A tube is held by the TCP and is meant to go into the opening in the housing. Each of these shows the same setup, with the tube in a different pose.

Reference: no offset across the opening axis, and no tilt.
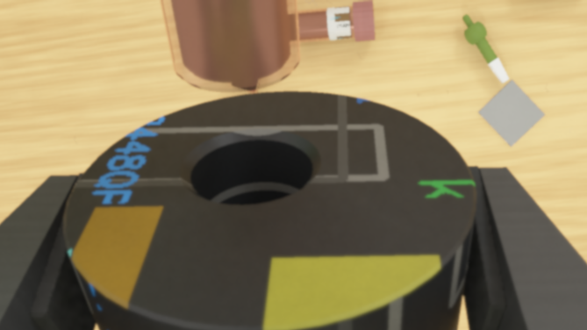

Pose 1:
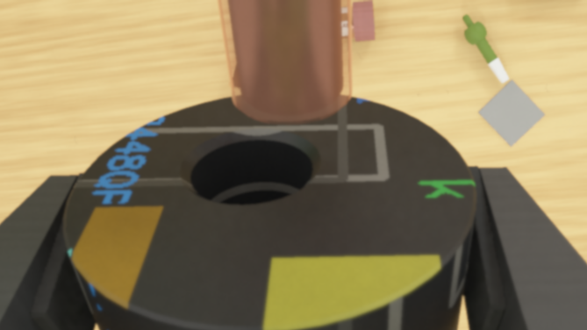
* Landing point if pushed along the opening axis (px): (297, 159)
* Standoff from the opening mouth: 10.6 mm

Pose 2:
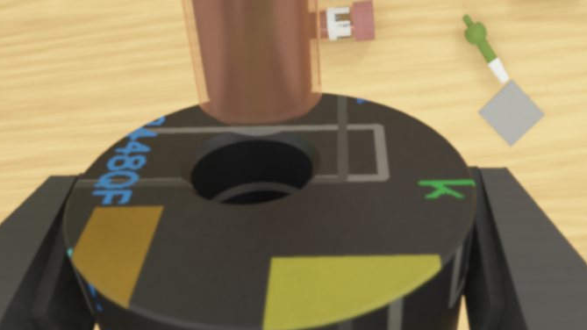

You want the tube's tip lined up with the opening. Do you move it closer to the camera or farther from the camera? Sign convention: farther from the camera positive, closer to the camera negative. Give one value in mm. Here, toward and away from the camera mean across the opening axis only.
1.3
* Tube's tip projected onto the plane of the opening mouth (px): (268, 166)
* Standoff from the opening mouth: 11.3 mm

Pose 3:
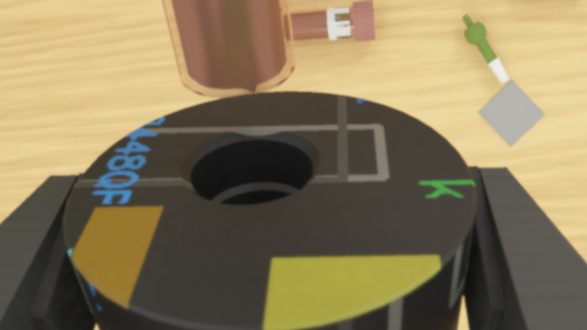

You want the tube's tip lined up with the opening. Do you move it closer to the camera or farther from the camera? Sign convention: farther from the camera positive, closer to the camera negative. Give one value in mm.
-6.3
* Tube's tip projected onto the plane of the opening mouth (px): (248, 143)
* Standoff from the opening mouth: 11.9 mm

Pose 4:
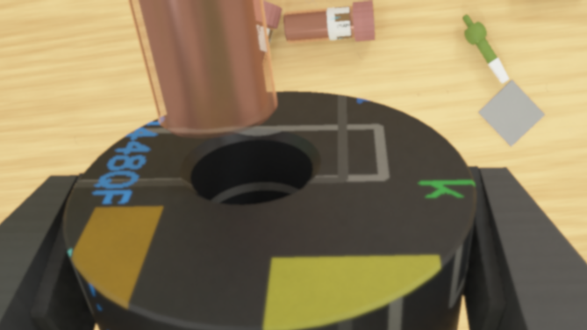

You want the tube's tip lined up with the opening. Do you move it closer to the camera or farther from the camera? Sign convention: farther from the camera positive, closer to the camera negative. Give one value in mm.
-1.5
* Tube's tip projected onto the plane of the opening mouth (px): (227, 161)
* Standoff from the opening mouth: 8.0 mm

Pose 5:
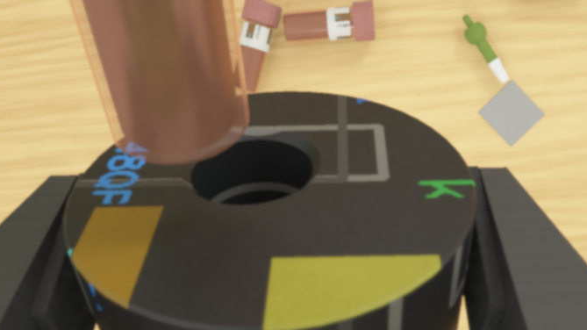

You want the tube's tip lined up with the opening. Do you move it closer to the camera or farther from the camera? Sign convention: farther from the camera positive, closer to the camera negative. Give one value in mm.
9.0
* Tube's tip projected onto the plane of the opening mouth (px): (198, 204)
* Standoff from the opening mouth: 12.5 mm

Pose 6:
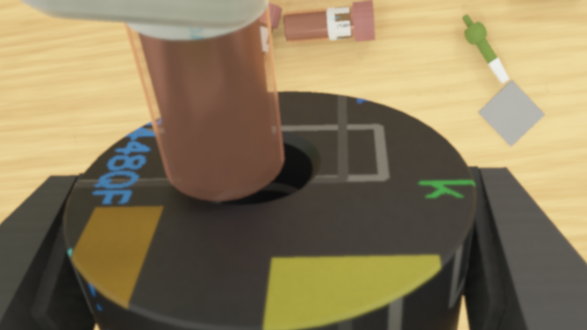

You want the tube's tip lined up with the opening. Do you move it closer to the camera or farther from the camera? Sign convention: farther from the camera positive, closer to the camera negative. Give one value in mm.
2.5
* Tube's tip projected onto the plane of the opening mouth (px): (227, 175)
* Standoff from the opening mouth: 1.8 mm

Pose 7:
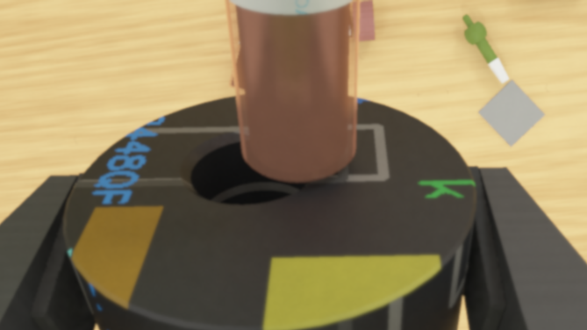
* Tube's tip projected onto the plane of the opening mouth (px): (300, 160)
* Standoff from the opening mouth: 1.5 mm
